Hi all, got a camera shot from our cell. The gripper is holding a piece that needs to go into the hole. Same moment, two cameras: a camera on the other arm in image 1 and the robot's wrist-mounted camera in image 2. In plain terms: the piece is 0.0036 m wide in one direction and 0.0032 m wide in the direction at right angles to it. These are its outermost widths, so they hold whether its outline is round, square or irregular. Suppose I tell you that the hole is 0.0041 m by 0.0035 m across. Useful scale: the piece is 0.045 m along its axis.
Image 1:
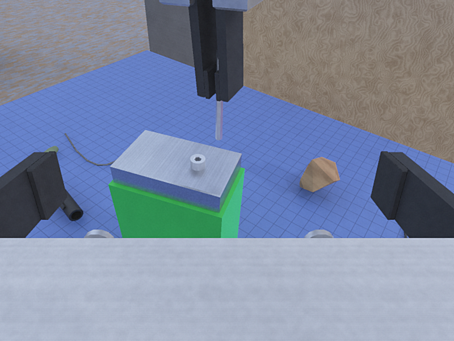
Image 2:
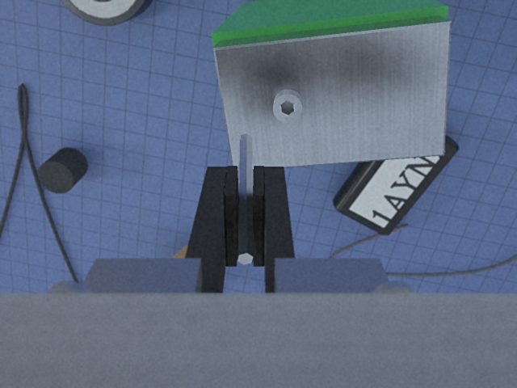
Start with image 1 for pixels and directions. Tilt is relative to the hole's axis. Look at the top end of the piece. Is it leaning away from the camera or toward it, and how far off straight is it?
Away from the camera, 11 degrees
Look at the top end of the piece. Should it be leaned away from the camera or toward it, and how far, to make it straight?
Toward the camera, 11 degrees
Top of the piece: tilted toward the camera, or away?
Away
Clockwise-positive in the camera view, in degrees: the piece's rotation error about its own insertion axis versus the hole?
18°
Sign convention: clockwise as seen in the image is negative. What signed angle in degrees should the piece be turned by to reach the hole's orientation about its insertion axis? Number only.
18
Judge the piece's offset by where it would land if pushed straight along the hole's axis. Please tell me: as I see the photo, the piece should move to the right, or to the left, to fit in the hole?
To the left
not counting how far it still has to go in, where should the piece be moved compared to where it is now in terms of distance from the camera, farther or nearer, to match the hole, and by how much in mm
farther, 1 mm
